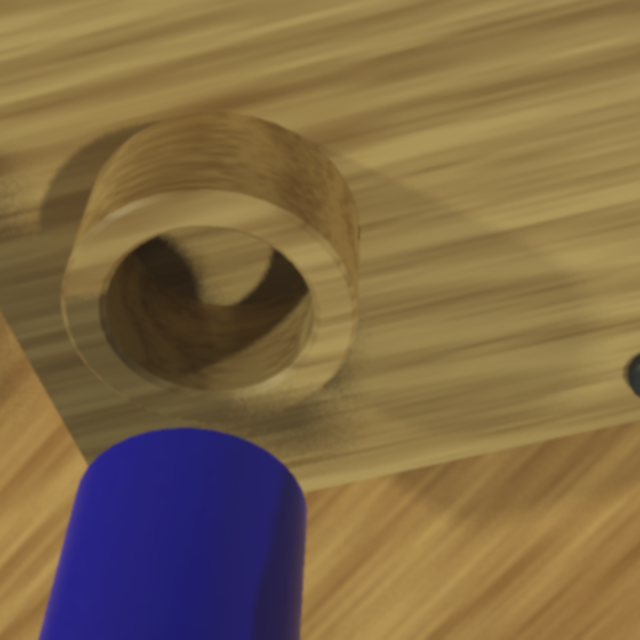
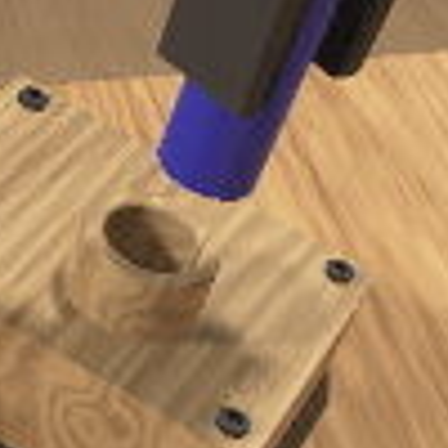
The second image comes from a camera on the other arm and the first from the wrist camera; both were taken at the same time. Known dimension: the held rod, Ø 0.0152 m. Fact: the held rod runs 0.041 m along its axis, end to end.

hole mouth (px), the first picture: [210, 316]
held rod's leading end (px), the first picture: [192, 513]
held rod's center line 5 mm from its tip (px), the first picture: [182, 572]
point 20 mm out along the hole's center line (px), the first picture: [176, 516]
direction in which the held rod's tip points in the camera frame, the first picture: [-0.04, -0.56, 0.83]
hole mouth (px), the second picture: [153, 237]
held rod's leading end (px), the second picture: [207, 166]
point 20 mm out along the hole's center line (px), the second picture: [196, 130]
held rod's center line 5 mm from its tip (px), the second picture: [218, 138]
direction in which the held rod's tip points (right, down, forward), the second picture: [-0.31, 0.65, 0.69]
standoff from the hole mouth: 16.2 mm
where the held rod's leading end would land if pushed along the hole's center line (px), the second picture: [172, 251]
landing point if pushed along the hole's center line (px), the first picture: [216, 355]
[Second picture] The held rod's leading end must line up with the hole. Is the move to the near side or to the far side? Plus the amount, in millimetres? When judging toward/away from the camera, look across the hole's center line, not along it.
1.5 mm to the far side
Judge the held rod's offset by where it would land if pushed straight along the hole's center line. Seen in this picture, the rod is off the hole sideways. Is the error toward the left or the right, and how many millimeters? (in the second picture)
Toward the right, 3.4 mm
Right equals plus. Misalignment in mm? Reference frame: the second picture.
3.4 mm
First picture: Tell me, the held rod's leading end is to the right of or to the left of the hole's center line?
right
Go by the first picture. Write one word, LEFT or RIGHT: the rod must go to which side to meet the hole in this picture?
LEFT
